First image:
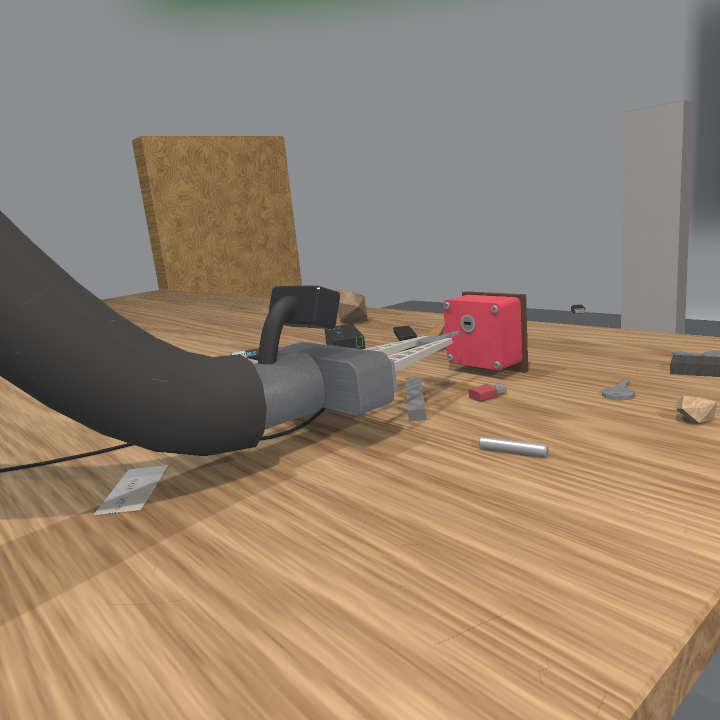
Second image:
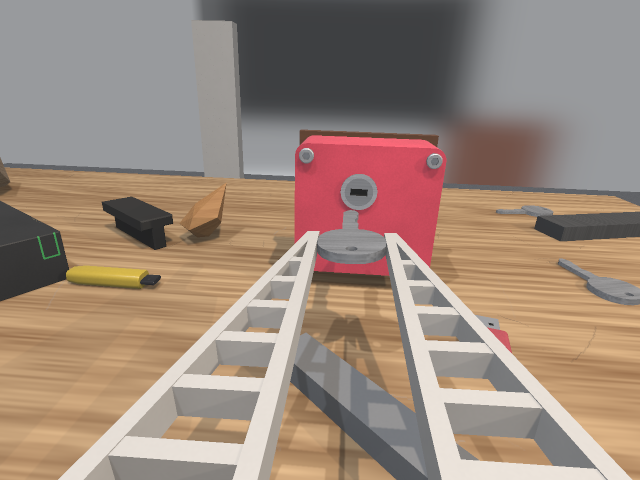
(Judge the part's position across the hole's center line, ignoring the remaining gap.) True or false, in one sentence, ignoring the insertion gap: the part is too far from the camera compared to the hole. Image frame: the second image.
True, it is too far from the camera.
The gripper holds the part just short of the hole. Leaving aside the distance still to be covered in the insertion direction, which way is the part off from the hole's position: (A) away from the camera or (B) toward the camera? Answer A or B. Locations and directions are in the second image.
A
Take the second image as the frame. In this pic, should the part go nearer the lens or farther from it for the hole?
Nearer
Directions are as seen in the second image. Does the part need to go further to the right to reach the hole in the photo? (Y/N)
Y
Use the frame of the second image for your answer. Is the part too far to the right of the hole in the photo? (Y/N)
N
